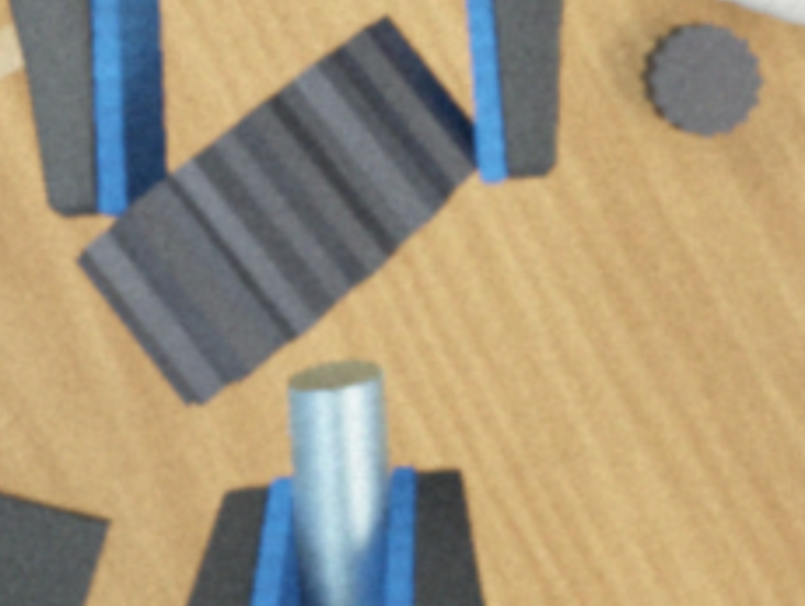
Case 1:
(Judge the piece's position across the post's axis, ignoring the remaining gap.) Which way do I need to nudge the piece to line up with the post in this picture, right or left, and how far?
Left, 1.4 mm
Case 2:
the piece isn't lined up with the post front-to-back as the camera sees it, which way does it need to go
back, away from the camera
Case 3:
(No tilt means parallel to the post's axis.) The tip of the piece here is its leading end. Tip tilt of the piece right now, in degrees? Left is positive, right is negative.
-34.1°
